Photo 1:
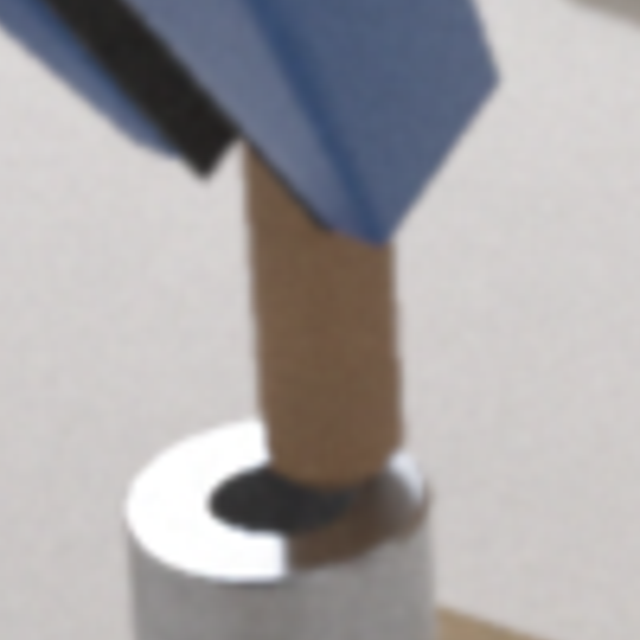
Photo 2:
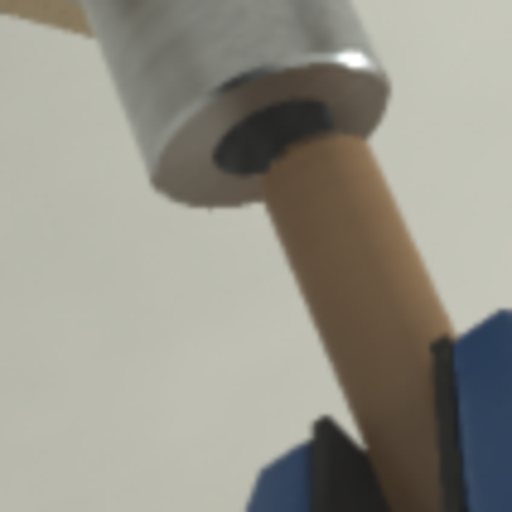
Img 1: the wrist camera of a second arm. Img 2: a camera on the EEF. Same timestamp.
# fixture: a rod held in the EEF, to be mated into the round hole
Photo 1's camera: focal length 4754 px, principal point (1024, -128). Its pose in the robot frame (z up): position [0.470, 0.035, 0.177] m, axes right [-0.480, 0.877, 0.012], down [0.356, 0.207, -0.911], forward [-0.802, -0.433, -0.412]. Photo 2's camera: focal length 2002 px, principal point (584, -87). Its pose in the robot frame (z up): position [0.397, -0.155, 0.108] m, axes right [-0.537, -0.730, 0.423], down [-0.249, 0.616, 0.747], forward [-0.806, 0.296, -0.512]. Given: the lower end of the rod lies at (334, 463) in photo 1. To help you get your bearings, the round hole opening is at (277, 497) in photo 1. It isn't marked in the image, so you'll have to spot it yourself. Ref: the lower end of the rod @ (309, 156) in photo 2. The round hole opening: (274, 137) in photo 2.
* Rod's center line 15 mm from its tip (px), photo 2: (399, 363)

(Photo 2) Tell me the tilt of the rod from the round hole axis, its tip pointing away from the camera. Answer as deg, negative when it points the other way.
0
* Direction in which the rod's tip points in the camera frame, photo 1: [-0.01, 0.91, 0.41]
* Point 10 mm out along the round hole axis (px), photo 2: (333, 276)
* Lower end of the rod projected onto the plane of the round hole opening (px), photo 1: (334, 466)
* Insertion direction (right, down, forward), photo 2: [-0.42, -0.75, 0.51]
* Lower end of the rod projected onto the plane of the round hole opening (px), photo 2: (308, 154)

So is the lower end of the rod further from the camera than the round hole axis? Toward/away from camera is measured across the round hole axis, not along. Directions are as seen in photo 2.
Yes

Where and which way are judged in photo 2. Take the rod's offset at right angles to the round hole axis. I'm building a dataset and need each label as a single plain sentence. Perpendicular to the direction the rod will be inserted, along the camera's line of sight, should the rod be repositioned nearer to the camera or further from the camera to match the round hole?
It should be repositioned nearer to the camera.

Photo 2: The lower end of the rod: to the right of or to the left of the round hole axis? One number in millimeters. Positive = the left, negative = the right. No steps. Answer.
-1.5
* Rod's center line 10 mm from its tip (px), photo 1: (324, 293)
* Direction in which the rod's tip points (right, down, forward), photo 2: [-0.42, -0.74, 0.52]
